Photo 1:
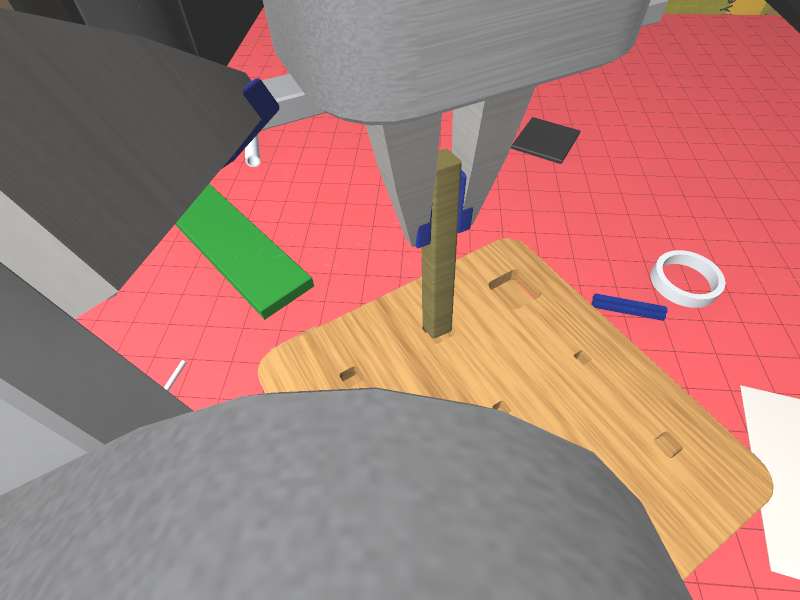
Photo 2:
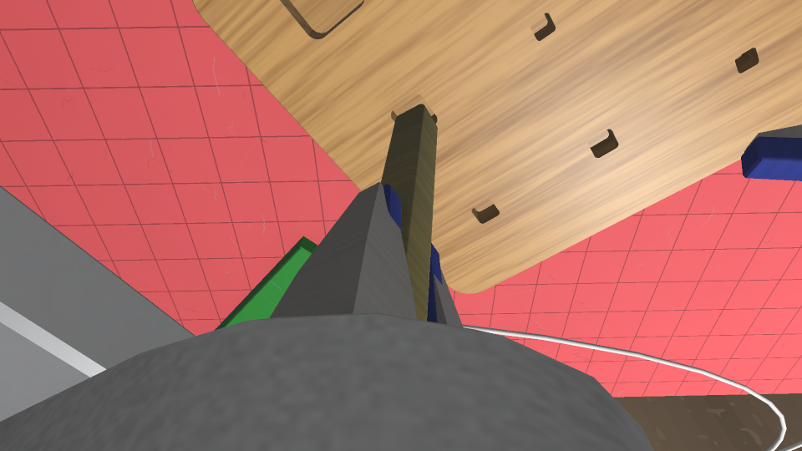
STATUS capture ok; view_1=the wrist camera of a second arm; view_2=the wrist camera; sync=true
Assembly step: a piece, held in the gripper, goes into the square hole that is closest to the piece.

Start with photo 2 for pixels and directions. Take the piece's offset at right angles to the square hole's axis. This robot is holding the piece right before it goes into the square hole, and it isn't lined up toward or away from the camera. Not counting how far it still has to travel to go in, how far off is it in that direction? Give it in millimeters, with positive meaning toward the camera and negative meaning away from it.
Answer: -1 mm
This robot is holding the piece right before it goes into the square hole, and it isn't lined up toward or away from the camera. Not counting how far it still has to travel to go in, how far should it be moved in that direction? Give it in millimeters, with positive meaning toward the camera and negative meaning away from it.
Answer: +1 mm
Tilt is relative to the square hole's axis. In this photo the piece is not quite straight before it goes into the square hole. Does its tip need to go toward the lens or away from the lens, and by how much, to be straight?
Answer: Away from the lens, 2°
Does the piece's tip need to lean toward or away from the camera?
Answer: It needs to lean away from the camera.
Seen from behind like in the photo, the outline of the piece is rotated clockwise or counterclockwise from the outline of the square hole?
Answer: clockwise
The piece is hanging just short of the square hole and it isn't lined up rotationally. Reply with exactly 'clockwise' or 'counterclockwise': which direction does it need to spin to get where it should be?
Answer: counterclockwise
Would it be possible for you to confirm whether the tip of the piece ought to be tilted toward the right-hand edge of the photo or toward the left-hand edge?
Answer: It ought to be tilted toward the left-hand edge.
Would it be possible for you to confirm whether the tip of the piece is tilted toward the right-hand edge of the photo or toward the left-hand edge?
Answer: It is tilted toward the right-hand edge.
